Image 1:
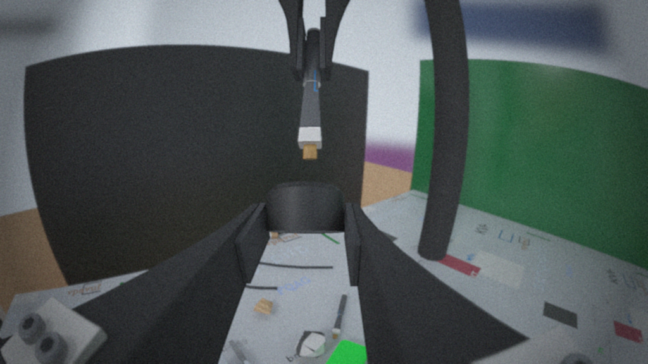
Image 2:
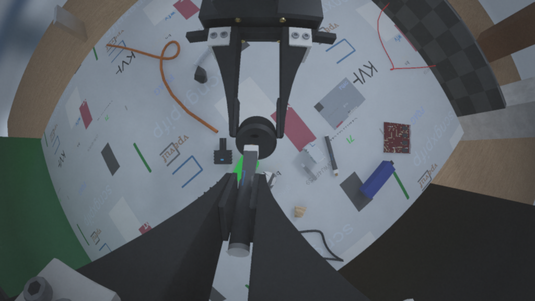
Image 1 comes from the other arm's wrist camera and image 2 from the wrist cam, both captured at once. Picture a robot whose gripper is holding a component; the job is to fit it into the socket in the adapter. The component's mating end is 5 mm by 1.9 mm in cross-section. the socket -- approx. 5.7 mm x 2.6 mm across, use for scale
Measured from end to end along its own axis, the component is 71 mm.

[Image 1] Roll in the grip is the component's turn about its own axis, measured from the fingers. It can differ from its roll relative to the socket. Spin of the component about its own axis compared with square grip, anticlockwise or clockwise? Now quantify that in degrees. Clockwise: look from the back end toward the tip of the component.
Unclear from this view: somewhere between 31 deg clockwise and 4 deg anticlockwise. I'd look again from closer, or from another side.
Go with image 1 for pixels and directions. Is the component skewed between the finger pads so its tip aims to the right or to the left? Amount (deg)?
0 deg
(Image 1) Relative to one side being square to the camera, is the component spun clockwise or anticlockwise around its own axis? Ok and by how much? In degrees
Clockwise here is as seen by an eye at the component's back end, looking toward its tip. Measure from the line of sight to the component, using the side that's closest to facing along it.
Unclear from this view: probably between 24 deg clockwise and 10 deg anticlockwise. I'd look again from closer, or from another side.
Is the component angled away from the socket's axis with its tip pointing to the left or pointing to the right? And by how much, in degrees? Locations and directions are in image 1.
0 deg
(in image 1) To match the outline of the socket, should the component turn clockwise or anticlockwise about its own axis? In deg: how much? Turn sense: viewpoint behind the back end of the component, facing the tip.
Hard to tell from this view: probably between 29 deg clockwise and 6 deg anticlockwise. I'd look again from closer, or from another side.
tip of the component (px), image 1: (309, 158)
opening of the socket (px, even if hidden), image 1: (306, 185)
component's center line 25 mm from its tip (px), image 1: (311, 102)
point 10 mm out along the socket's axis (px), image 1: (307, 158)
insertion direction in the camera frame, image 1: [0.01, 0.97, -0.25]
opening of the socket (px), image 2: (254, 136)
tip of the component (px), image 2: (252, 145)
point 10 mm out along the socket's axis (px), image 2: (253, 143)
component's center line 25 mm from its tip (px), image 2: (248, 170)
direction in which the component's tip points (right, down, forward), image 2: [0.00, -0.52, 0.85]
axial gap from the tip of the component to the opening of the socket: 10.5 mm
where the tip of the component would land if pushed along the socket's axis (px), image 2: (253, 137)
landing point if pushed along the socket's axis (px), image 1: (309, 186)
